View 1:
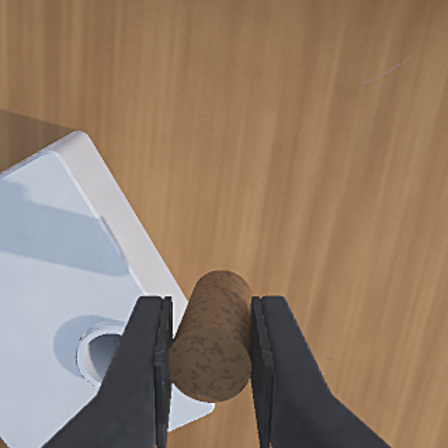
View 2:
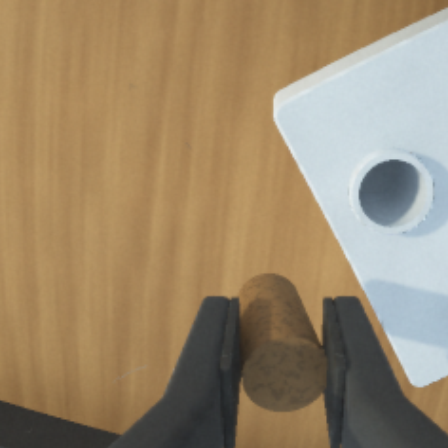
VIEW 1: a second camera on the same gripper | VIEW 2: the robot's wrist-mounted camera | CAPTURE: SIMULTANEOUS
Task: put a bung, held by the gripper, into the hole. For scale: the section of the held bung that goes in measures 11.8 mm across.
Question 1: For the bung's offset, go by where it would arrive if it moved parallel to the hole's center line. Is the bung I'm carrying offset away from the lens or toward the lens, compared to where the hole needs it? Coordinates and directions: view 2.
It's offset away from the lens.
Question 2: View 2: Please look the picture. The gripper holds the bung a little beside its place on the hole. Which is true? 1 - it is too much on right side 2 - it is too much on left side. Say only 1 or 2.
2
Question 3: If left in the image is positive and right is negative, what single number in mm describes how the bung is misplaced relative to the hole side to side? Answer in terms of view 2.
+26.7 mm
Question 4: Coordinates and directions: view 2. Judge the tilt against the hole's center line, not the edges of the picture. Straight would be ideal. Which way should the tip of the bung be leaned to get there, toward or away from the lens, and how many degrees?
Away from the lens, 2°
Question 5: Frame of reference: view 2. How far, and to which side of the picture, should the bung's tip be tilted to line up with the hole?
6° to the right
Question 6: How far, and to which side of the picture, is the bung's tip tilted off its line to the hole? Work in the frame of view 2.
6° to the left
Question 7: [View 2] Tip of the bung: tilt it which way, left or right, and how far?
6° to the right
